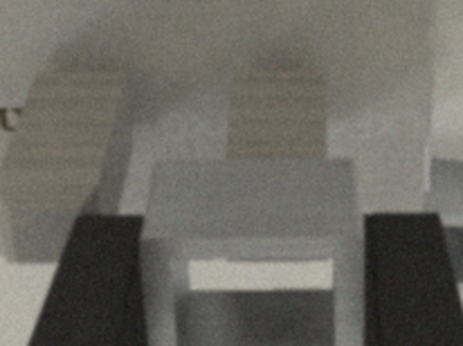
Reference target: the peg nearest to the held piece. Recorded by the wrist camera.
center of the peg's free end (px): [275, 234]
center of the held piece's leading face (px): [259, 235]
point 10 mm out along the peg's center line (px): [272, 300]
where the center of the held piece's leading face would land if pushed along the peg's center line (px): [259, 234]
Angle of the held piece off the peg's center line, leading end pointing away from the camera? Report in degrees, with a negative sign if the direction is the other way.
0
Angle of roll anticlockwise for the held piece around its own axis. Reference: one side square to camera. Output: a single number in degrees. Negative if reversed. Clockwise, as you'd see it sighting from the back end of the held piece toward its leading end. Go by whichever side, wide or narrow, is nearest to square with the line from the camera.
4
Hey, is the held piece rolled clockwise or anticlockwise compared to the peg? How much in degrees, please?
0°
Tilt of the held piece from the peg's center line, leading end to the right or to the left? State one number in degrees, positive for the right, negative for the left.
0
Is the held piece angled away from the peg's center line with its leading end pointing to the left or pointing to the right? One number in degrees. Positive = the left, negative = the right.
0
